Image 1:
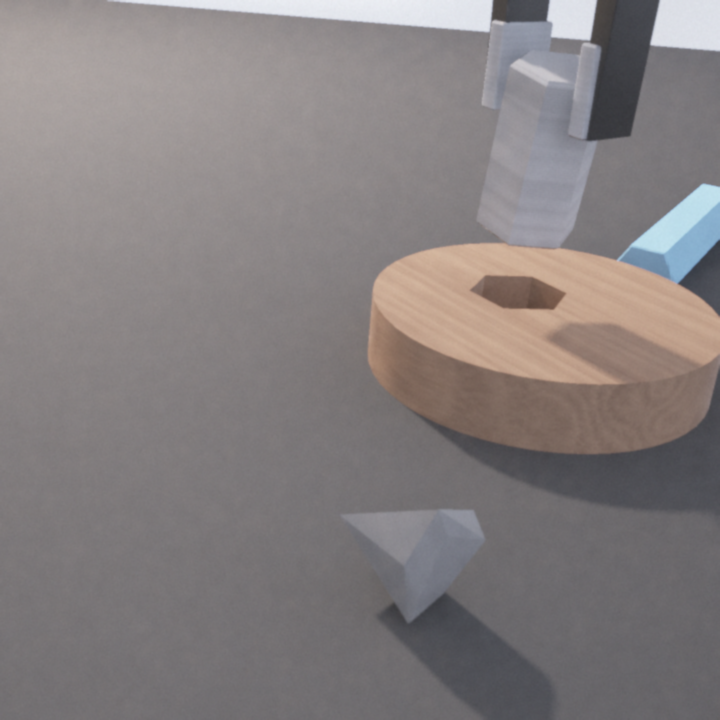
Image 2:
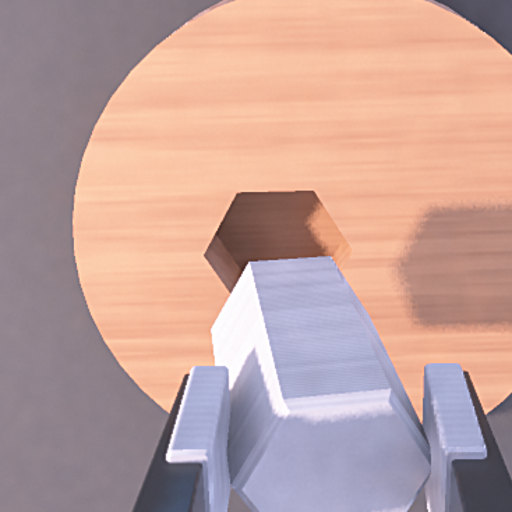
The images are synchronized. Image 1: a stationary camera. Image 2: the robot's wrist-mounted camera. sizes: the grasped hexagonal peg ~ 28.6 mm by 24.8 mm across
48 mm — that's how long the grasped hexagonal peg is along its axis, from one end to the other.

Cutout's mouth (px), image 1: (518, 291)
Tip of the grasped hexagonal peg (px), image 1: (523, 228)
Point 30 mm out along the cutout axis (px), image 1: (532, 195)
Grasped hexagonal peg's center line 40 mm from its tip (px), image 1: (556, 95)
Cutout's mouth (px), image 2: (278, 253)
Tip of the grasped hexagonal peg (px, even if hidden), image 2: (290, 319)
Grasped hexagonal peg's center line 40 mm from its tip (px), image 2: (328, 445)
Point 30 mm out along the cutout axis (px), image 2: (270, 314)
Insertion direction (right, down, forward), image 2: [-0.02, -0.33, 0.94]
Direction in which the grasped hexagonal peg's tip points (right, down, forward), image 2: [-0.19, -0.36, 0.91]
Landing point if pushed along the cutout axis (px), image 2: (294, 274)
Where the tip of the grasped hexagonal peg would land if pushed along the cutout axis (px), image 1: (513, 298)

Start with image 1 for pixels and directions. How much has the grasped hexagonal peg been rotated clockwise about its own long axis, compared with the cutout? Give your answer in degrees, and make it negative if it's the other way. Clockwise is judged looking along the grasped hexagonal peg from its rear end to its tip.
1.1

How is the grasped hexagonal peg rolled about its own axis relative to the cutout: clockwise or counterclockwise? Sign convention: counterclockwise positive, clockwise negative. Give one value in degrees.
-1.1

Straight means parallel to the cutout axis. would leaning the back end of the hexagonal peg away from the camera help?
yes

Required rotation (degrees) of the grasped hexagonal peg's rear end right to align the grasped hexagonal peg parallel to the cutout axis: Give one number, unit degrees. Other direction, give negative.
-5.1

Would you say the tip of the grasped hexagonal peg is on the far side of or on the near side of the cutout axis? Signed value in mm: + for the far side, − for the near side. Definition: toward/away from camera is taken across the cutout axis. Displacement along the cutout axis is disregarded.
-5.5
